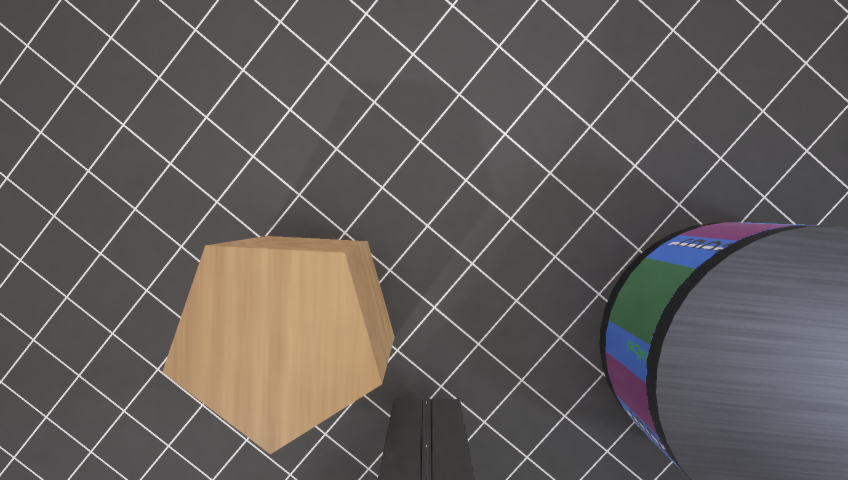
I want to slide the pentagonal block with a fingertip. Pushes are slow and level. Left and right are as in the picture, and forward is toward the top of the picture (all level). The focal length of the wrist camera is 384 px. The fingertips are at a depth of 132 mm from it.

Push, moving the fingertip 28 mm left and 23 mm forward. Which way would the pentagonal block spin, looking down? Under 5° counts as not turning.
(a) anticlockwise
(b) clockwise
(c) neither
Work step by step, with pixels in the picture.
The push goes from [426, 415] to [345, 350].
In the picture, it goes mostly left.
The center of mass is at [297, 322]. Projected to the push's height, it's at [305, 315].
The push's line passes through the center of mass.
Pushing left, through the center of mass, slides it with almost no turn.
Answer: c

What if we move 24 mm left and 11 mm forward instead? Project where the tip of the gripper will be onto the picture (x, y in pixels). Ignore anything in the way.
[357, 384]

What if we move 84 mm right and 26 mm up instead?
[736, 468]

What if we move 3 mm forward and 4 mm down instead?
[426, 402]

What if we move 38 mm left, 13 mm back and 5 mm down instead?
[320, 441]
